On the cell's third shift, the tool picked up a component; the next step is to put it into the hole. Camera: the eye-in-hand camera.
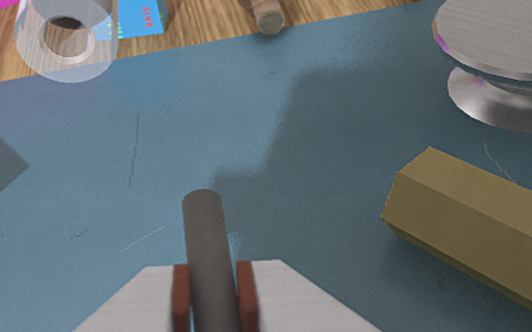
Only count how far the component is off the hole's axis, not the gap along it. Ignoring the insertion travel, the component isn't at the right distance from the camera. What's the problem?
It's too far from the camera.
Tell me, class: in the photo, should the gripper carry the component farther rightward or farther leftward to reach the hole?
It should carry it farther leftward.
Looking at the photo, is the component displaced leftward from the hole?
No
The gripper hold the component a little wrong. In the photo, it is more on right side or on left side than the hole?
Right side
